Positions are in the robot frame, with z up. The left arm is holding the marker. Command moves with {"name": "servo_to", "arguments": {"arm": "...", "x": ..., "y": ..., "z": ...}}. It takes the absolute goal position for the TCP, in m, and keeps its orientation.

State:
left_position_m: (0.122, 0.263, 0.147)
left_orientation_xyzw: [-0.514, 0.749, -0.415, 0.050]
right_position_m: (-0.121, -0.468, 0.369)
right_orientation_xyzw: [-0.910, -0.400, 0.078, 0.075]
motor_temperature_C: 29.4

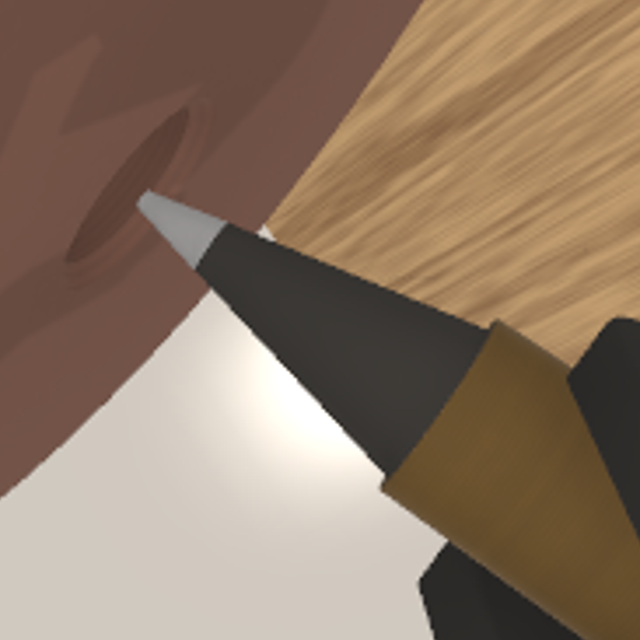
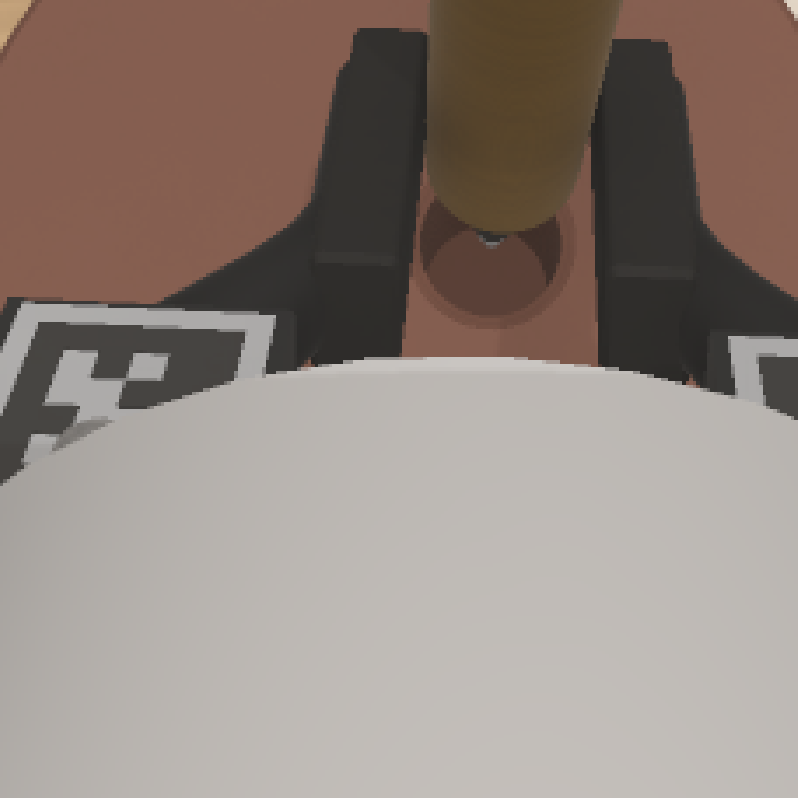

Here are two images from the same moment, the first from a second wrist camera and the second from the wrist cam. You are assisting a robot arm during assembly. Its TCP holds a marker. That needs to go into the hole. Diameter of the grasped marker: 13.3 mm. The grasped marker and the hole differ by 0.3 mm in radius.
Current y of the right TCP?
-0.468
